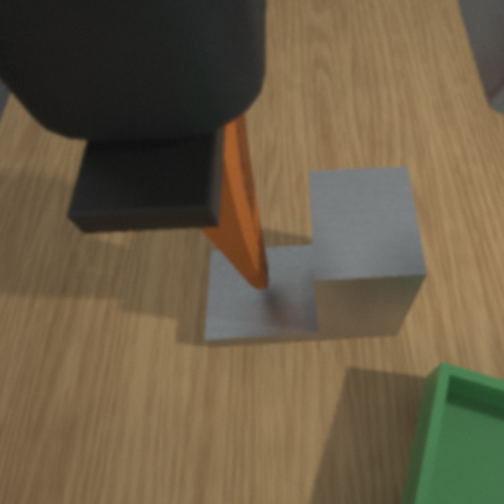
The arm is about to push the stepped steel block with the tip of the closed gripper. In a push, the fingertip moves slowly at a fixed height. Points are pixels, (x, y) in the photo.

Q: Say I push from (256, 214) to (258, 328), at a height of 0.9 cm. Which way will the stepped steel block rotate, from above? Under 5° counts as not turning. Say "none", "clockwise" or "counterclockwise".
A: counterclockwise
